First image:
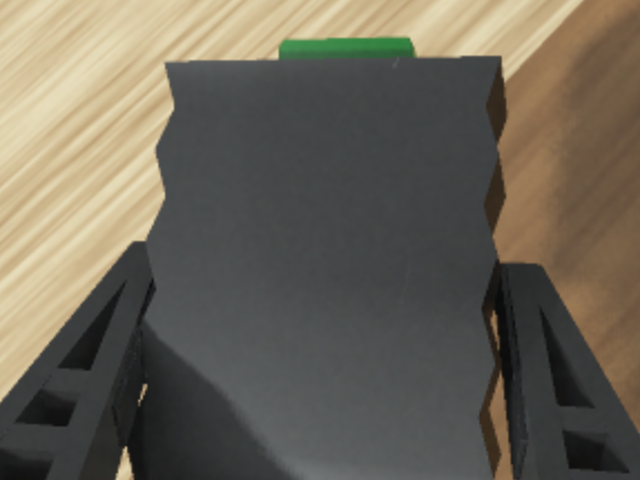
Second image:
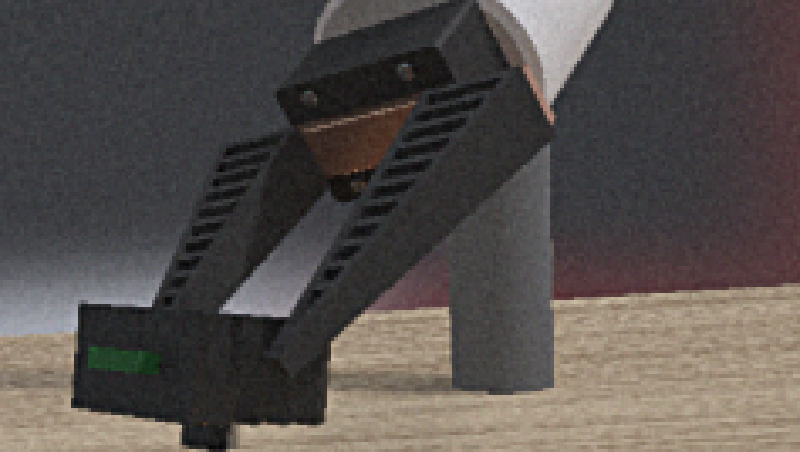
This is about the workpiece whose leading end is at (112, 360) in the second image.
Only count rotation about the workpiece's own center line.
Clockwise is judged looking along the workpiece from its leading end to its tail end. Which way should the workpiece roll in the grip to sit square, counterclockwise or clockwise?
Counterclockwise
